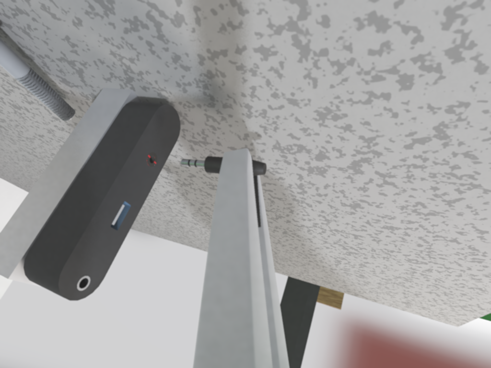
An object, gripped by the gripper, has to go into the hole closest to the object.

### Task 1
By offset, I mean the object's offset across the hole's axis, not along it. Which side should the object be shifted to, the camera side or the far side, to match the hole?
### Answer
The camera side, 5.1 mm.
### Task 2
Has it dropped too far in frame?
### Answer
No
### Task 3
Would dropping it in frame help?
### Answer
Yes
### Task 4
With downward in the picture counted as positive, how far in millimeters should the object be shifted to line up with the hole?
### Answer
+1.3 mm
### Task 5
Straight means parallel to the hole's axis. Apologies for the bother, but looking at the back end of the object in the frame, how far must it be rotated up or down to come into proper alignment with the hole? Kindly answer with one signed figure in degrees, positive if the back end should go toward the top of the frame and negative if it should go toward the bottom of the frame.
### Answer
-5°
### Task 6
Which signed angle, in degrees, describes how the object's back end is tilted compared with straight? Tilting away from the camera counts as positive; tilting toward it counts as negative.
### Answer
+2°
